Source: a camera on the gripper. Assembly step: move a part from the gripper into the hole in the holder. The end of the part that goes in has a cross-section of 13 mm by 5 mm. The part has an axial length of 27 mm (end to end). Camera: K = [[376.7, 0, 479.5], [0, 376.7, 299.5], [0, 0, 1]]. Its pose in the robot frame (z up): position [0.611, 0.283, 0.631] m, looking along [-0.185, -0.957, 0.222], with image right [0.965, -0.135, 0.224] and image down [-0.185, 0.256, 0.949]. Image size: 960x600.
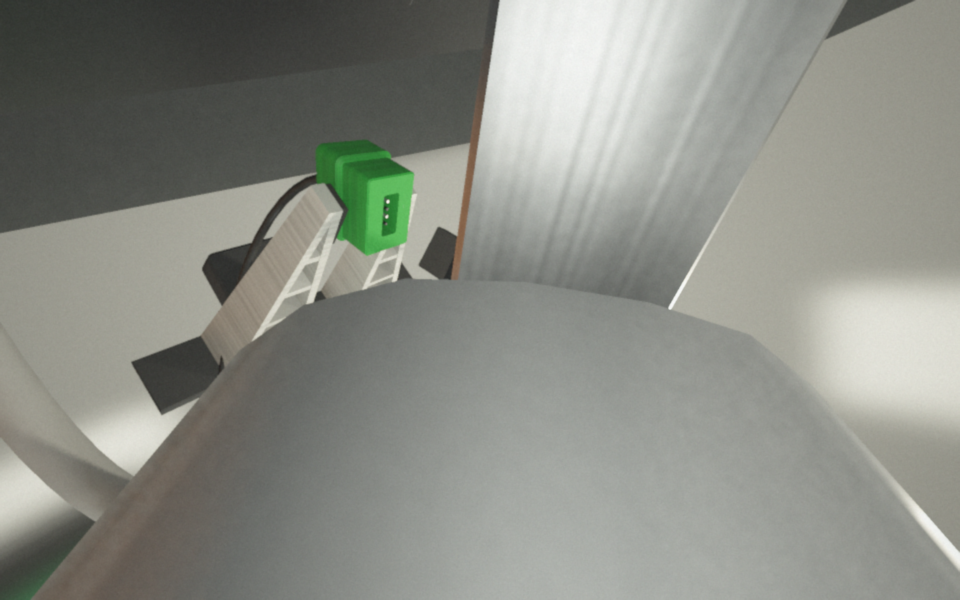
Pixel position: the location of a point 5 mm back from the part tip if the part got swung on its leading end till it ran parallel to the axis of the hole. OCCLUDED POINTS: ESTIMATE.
(443,255)
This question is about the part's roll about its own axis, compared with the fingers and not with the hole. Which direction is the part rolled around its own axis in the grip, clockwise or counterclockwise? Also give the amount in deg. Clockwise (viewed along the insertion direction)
30° clockwise
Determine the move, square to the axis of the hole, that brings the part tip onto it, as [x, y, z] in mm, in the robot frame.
[0.0, 3.5, -2.5]
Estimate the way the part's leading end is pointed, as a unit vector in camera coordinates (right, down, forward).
[-0.78, -0.51, 0.36]
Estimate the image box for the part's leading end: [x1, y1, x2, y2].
[417, 225, 446, 267]
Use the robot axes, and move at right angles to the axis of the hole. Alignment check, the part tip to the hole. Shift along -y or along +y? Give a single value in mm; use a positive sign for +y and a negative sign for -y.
3
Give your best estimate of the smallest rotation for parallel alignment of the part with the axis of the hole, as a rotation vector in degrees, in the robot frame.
[-2, -1, 3]
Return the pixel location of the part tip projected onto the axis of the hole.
(426,240)
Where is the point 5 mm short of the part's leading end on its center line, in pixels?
(444,255)
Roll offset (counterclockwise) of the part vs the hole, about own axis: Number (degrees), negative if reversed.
-30
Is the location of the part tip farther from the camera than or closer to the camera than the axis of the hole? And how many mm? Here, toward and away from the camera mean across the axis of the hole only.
4 mm farther
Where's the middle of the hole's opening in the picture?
(390,215)
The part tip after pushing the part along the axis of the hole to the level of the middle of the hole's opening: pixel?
(396,222)
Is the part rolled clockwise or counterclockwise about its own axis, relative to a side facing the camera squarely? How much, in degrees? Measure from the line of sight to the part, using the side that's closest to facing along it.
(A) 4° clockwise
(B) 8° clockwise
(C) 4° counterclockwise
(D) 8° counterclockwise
D
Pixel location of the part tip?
(431,247)
